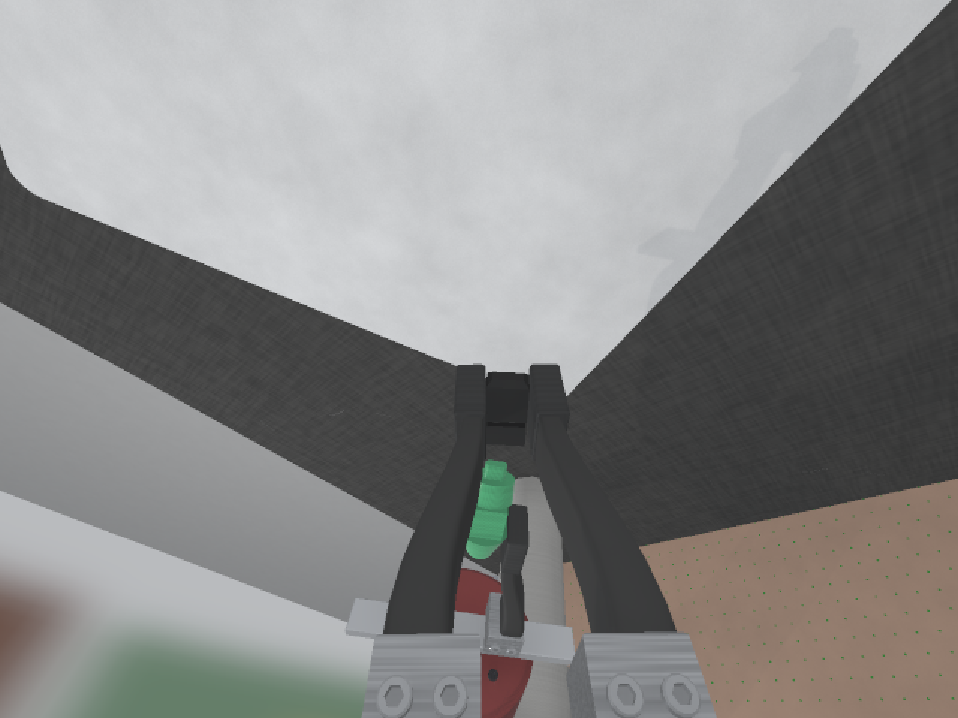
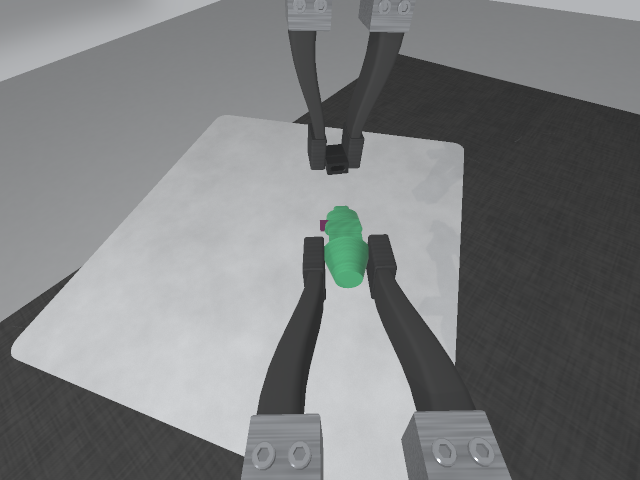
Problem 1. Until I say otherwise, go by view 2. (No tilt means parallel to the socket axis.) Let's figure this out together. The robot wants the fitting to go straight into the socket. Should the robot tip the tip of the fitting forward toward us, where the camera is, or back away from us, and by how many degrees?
Forward toward us, 5 degrees.
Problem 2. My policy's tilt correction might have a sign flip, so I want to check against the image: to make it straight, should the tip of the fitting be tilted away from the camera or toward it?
The tip should be tilted toward the camera.
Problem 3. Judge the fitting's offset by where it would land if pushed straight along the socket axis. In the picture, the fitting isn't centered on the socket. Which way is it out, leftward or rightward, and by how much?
Leftward, 4.8 mm
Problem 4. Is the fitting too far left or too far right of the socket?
left
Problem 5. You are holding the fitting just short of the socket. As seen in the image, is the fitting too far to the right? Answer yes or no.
No
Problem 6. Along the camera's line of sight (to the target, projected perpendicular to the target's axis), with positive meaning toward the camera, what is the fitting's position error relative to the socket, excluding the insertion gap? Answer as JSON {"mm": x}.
{"mm": -8.7}
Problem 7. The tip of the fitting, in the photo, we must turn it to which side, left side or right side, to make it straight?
left
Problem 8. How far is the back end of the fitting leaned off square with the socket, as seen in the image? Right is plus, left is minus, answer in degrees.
-6°
